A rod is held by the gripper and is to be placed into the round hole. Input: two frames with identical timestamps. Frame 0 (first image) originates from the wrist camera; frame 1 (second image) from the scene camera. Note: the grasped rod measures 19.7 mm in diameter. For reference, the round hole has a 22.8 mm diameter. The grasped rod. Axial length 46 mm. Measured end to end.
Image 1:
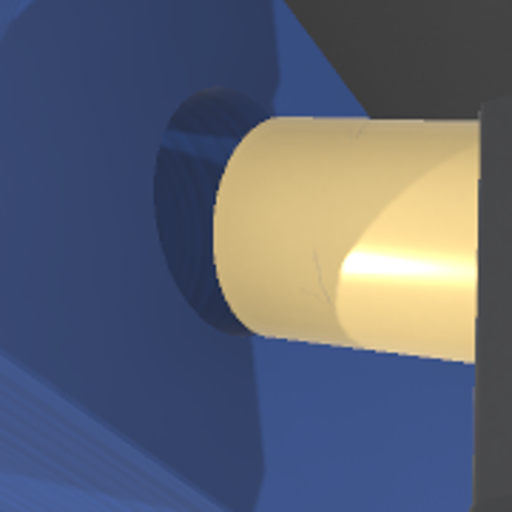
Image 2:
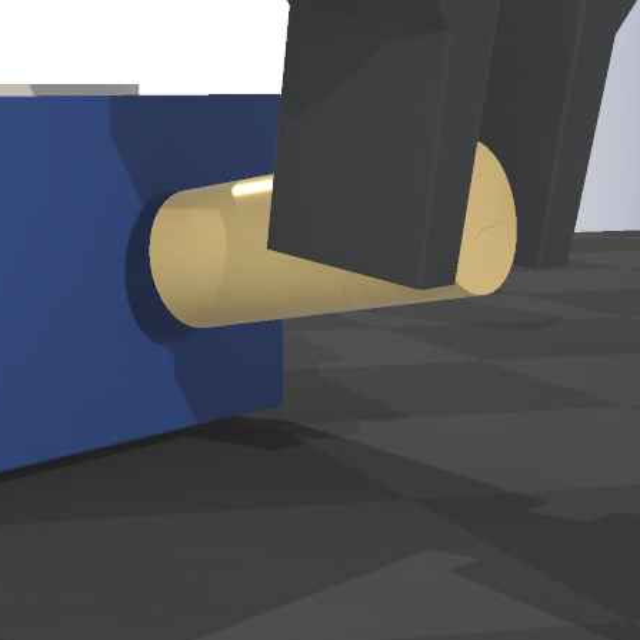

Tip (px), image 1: [284, 227]
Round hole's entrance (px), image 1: [237, 211]
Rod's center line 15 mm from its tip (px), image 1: [430, 239]
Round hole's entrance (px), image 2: [173, 268]
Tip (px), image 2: [195, 259]
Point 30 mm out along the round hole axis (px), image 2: [352, 276]
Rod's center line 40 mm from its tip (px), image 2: [434, 223]
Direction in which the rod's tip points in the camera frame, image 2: [-0.73, 0.06, 0.68]
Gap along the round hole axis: 5 mm
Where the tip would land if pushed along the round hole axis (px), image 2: [168, 258]
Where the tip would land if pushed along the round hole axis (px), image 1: [239, 233]

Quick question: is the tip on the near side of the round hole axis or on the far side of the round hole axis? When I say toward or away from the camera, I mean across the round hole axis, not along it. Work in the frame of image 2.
Near side

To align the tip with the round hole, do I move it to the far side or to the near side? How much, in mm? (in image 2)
Far side, 1 mm

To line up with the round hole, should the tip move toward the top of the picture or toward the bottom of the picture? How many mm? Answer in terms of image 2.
Down, 1 mm

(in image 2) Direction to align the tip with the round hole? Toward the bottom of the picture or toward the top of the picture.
Down

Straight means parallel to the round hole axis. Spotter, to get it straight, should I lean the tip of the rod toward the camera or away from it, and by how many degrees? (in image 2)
Toward the camera, 5°

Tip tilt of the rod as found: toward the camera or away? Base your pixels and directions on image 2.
As found, the tip is tilted 5° away from the camera.

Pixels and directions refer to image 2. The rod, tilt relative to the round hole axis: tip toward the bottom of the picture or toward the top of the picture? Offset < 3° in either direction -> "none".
Down

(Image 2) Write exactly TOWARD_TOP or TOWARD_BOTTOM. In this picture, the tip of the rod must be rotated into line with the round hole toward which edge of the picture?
TOWARD_TOP
